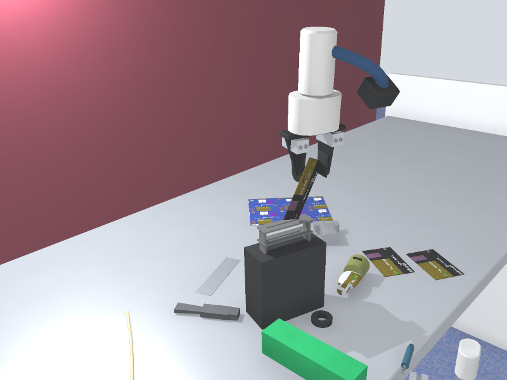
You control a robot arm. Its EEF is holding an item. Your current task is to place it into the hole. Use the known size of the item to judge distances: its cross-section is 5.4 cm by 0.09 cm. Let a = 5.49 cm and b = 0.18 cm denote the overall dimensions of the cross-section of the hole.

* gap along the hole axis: 12 mm
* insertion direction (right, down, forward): [0.02, 0.92, 0.39]

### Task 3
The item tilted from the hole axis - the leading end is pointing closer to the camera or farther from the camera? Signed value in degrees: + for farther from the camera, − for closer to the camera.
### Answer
-16

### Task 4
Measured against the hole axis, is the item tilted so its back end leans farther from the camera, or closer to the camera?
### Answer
farther
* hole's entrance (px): (284, 223)
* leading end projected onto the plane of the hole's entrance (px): (291, 227)
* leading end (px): (291, 219)

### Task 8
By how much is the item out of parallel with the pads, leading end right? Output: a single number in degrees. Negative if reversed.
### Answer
-27
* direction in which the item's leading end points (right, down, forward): [-0.37, 0.92, 0.13]

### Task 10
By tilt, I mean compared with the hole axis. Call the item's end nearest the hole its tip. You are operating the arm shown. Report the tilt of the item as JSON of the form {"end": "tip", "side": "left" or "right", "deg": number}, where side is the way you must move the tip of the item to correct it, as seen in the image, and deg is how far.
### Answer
{"end": "tip", "side": "right", "deg": 22}

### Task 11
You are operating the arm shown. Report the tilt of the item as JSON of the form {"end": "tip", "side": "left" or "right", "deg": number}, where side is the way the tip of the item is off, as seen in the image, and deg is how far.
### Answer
{"end": "tip", "side": "left", "deg": 22}
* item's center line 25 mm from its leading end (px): (298, 202)

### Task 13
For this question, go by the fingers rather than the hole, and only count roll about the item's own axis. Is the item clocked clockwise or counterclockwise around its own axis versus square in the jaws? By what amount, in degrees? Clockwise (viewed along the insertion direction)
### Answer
32 degrees counterclockwise
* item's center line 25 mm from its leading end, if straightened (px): (291, 202)
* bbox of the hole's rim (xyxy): [266, 218, 301, 228]

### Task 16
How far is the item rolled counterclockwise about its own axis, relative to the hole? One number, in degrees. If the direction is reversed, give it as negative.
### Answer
32

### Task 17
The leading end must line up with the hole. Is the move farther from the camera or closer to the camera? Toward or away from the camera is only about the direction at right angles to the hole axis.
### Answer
farther
